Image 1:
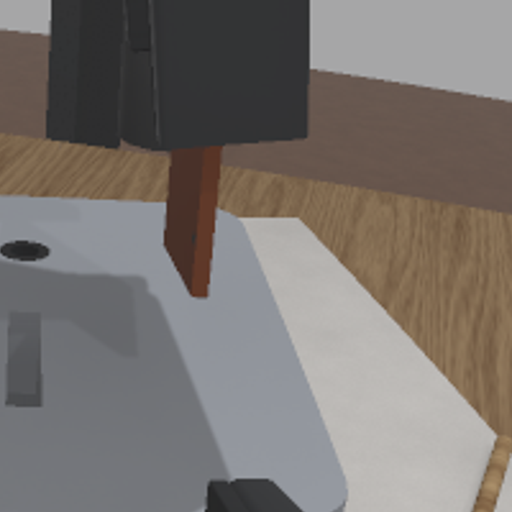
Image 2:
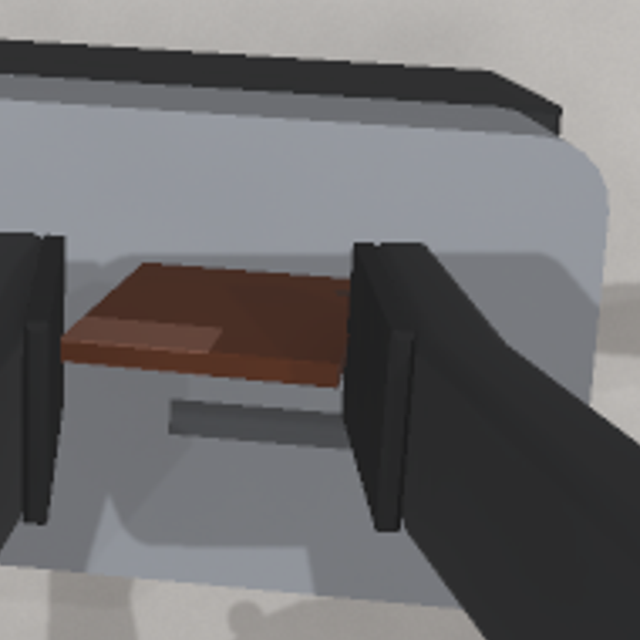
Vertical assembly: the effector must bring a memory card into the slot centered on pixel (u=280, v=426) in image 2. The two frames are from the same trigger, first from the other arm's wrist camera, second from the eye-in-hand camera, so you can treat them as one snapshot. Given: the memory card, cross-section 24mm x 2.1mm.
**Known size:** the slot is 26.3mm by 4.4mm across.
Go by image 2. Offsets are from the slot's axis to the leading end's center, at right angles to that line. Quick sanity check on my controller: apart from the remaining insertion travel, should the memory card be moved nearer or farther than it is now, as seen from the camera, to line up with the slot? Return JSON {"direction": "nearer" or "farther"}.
{"direction": "farther"}

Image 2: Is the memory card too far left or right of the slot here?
left

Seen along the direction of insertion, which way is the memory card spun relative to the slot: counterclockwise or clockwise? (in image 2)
It's spun counterclockwise.

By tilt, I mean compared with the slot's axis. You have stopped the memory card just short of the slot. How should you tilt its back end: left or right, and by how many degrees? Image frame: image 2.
Right, 8°

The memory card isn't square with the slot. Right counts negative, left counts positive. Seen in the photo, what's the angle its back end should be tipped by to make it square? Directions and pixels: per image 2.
-8°
